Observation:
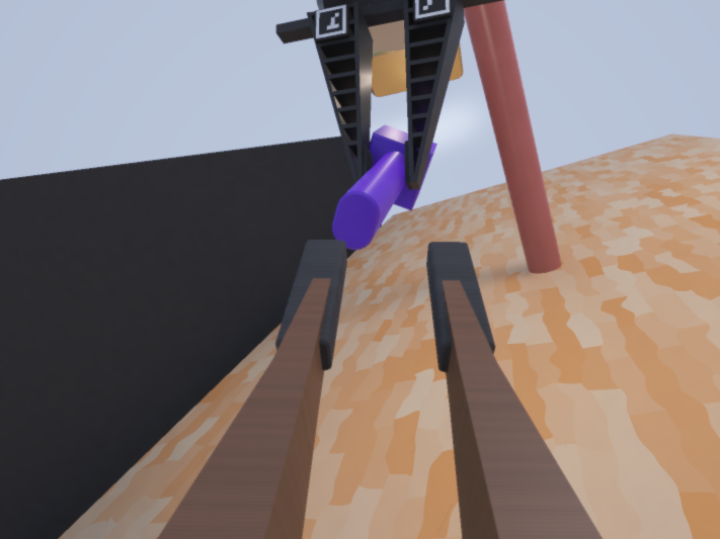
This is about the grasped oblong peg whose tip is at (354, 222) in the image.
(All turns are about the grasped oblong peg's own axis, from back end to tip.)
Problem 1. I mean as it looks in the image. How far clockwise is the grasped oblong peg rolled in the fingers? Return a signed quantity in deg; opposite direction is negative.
+26
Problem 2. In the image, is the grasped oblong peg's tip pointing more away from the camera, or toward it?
toward
